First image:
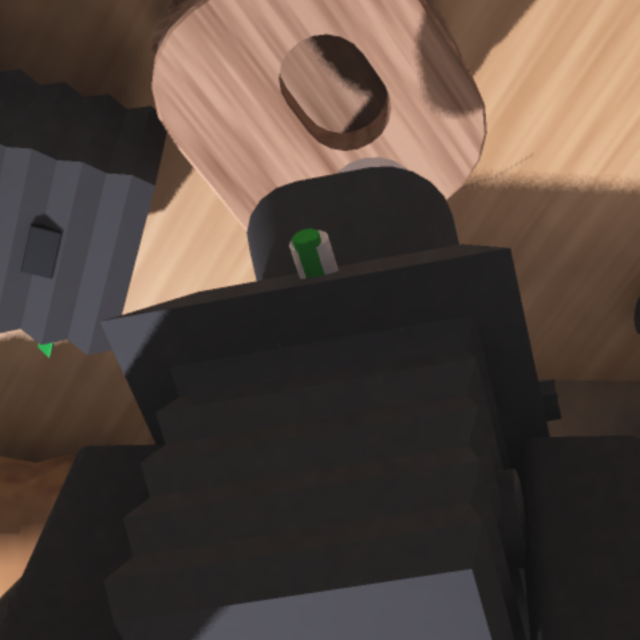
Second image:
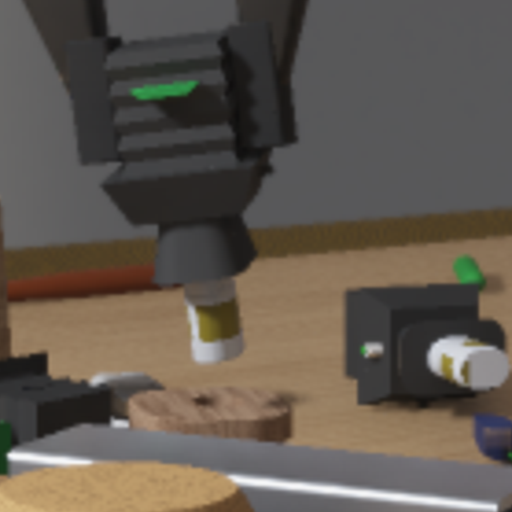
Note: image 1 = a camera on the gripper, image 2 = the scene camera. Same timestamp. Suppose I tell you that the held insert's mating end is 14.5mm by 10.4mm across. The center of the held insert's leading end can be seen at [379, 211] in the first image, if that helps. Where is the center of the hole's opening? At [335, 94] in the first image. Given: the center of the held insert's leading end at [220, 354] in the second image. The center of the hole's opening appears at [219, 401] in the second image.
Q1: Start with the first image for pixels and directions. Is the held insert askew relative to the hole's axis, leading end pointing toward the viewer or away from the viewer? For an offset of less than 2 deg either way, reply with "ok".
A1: toward
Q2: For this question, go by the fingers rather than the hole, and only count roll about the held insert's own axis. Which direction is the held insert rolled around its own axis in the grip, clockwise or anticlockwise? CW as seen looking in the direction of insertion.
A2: anticlockwise
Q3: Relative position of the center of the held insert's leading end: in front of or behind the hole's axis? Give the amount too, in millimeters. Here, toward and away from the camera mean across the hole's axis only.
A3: behind, 10.3 mm
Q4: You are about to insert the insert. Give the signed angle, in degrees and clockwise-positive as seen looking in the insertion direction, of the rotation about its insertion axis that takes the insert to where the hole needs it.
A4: -20°
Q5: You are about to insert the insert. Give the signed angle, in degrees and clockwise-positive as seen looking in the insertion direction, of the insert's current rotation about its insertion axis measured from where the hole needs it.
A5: +20°
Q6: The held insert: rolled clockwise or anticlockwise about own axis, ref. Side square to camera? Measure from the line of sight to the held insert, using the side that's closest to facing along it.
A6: anticlockwise
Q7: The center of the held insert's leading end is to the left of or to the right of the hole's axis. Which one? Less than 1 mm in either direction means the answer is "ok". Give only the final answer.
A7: right
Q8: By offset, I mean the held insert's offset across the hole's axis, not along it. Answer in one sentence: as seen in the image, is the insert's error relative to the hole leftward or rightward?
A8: Its error is rightward.
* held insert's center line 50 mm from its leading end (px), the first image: [353, 529]
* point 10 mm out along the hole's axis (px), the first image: [340, 123]
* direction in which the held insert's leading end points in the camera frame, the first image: [-0.01, -0.56, 0.83]
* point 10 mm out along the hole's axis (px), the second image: [219, 356]
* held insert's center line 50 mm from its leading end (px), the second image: [184, 122]
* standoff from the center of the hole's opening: 12.1 mm
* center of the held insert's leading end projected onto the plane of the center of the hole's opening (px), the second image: [220, 410]
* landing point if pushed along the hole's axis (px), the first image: [372, 171]
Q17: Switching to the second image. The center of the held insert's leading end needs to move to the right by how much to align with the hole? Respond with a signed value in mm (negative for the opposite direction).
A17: -0.1
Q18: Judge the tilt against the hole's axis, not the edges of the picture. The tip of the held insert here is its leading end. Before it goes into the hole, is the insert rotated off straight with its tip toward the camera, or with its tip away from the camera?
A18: It's rotated with its tip away from the camera.
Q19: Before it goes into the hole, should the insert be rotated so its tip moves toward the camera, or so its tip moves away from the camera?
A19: It should be rotated so its tip moves toward the camera.
